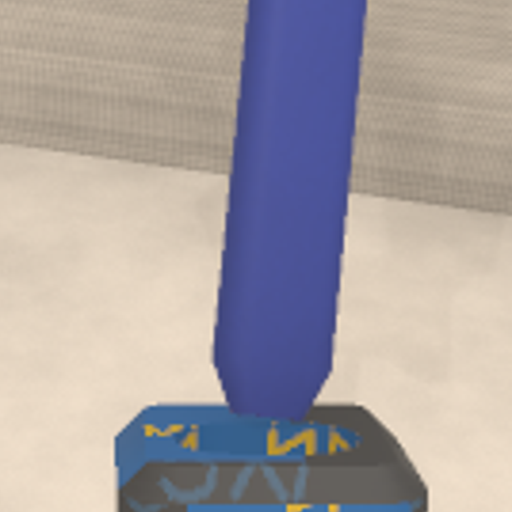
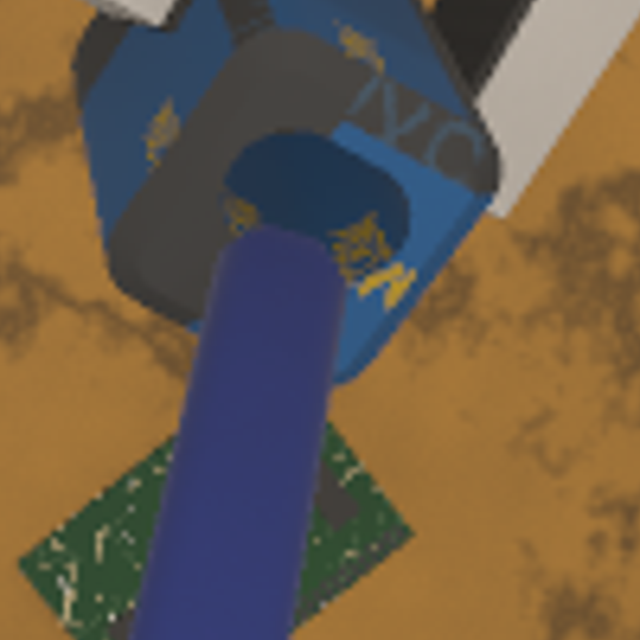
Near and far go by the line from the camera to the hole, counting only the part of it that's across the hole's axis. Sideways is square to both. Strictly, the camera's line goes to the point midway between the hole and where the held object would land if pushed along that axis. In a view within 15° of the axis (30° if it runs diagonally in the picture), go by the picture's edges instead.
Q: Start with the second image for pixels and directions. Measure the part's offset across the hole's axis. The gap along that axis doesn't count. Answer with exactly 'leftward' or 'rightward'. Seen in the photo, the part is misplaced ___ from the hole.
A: leftward
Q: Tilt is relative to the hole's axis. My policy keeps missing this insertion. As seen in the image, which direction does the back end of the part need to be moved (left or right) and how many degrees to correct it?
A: Right, 14 degrees
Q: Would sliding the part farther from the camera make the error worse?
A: Yes
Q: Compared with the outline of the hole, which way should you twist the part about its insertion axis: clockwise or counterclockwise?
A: Twist it clockwise.
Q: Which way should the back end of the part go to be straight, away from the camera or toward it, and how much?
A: Toward the camera, 4 degrees.
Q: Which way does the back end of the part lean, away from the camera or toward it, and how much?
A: Away from the camera, 4 degrees.
